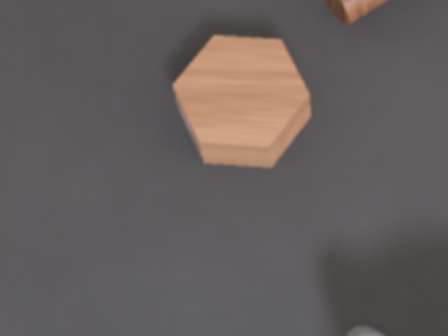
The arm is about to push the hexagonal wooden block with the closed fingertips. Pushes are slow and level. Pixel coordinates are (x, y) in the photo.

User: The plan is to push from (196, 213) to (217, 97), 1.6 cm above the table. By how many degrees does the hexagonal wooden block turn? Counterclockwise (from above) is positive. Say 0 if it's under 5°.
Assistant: -39
